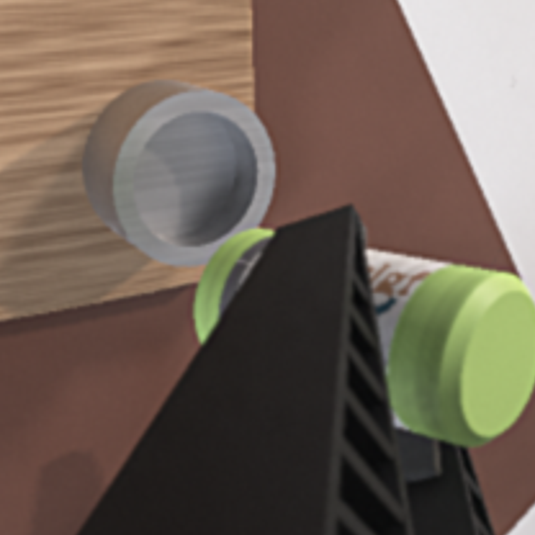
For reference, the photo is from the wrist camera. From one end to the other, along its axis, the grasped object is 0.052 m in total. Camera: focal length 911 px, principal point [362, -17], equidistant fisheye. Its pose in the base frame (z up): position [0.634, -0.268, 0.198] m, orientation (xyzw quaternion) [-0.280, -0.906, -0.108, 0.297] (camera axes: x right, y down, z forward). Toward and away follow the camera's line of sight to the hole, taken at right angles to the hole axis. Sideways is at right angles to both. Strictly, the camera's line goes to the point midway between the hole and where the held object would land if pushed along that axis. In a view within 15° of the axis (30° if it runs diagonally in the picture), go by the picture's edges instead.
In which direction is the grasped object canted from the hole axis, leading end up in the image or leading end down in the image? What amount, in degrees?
down, 11°
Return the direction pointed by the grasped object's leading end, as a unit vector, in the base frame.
[0.22, -0.07, -0.97]
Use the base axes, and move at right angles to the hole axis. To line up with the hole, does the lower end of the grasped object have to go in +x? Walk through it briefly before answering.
Move down in the image ≈ -15.3 mm, along [0.93, 0.37, 0.00]
Move away from the camera ≈ 1.5 mm, along [-0.37, 0.93, 0.00]
x: -15.3 × 0.93 + 1.5 × -0.37 = -14.8 mm
=> no
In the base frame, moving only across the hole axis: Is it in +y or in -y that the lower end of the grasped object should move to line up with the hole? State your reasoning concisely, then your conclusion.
Move down in the image ≈ -15.3 mm, along [0.93, 0.37, 0.00]
Move away from the camera ≈ 1.5 mm, along [-0.37, 0.93, 0.00]
y: -15.3 × 0.37 + 1.5 × 0.93 = -4.3 mm
=> -y
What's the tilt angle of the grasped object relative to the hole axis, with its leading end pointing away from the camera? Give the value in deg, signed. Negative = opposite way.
-9
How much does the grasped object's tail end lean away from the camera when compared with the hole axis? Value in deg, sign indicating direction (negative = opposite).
+9
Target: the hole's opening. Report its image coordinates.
[197, 180]
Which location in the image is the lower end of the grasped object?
[243, 297]
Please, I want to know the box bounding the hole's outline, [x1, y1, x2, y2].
[133, 111, 257, 247]
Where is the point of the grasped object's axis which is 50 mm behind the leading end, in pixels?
[493, 361]
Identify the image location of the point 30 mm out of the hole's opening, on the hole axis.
[273, 215]
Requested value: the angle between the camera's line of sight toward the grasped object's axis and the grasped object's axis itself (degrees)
44°
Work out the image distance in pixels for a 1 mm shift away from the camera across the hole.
4.2
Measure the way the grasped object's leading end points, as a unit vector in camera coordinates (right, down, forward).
[-0.76, 0.04, 0.65]
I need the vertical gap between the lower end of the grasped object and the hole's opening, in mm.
36.0 mm
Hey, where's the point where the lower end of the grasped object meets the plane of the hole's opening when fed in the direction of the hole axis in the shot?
[155, 241]
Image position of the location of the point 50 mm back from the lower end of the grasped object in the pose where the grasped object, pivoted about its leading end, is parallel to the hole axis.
[437, 411]
